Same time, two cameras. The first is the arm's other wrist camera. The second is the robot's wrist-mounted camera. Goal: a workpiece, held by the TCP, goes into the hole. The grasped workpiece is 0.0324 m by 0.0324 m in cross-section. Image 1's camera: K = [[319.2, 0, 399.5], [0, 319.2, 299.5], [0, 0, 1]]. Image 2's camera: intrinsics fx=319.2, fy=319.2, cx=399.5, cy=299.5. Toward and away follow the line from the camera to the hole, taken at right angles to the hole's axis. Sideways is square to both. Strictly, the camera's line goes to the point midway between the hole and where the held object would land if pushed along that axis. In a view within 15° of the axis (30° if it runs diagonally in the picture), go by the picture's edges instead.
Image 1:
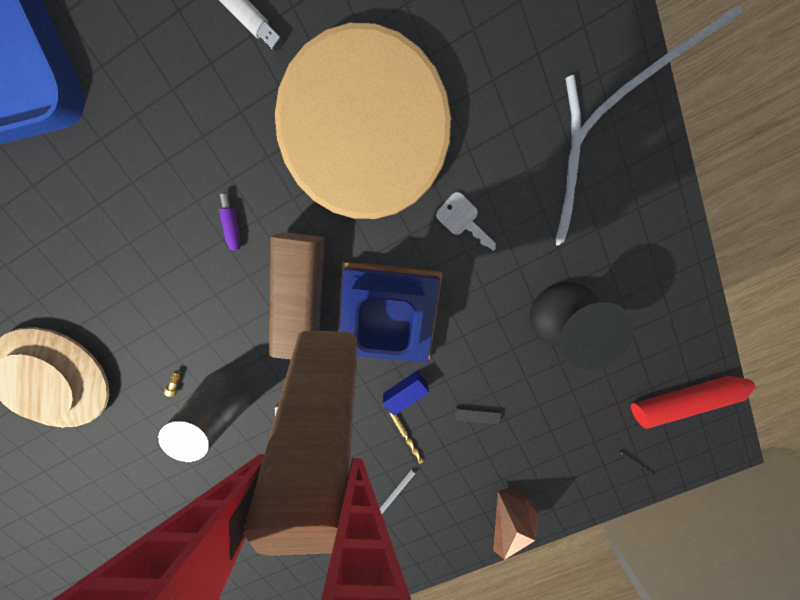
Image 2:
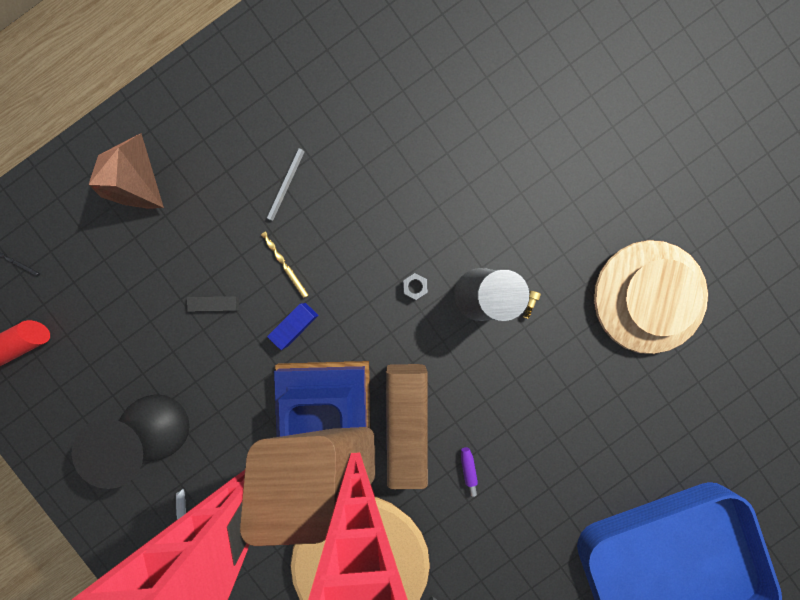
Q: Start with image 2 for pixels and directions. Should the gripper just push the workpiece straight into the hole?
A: Not yet. Tilt the workpiece's tail end 13.0 deg to the right and 17.7 deg away from the viewer, pivoting on its tip. Twist it 2.4 deg clockwise, as seen from its tail end. Shift the workpiece 27.3 mm to the left and 15.0 mm away from the viewer. Then push it straight in.
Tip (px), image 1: (328, 351)
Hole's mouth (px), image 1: (385, 326)
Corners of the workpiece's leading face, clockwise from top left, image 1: (296, 330), (356, 331), (357, 369), (302, 368)
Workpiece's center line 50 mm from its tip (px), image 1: (314, 434)
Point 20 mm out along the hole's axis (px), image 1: (384, 338)
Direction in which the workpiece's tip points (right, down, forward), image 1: [-0.05, -0.63, 0.77]
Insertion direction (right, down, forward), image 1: [-0.01, -0.30, 0.95]
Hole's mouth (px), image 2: (313, 432)
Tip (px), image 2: (348, 456)
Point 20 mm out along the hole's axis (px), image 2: (306, 445)
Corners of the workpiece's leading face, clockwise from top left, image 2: (322, 429), (373, 426), (375, 485), (321, 488)
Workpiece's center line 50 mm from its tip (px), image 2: (323, 469)
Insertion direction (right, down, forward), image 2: [-0.01, -0.03, 1.00]
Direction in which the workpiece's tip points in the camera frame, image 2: [0.08, 0.34, 0.94]
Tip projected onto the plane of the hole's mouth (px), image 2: (356, 428)
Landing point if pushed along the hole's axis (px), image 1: (340, 325)
